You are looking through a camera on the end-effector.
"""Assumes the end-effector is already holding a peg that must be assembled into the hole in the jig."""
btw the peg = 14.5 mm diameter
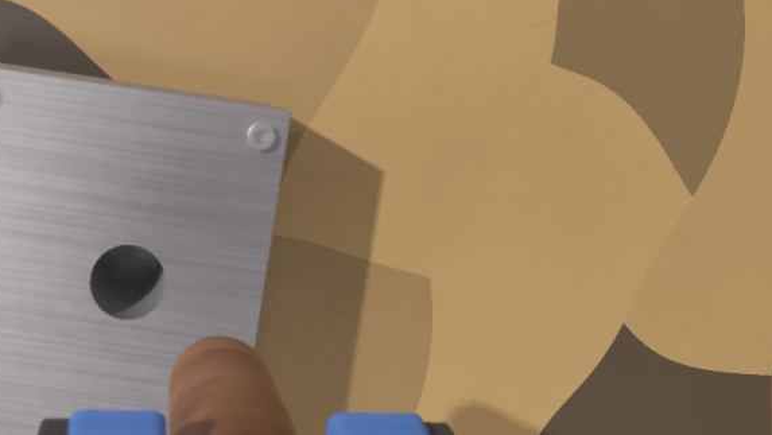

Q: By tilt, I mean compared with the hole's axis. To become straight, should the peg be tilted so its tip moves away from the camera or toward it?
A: It should be tilted so its tip moves toward the camera.
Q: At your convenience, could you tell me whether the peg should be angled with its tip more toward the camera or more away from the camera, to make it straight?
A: Toward
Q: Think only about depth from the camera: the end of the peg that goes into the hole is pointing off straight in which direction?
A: Away from the camera
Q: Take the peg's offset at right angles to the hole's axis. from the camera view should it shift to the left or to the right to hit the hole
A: to the left
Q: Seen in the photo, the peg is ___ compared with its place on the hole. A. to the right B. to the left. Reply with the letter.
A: A
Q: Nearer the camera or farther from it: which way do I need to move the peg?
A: Nearer the camera.
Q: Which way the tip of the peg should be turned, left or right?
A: It should be turned to the left.
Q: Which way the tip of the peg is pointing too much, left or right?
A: It points too much to the right.
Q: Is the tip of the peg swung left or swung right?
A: It's swung right.
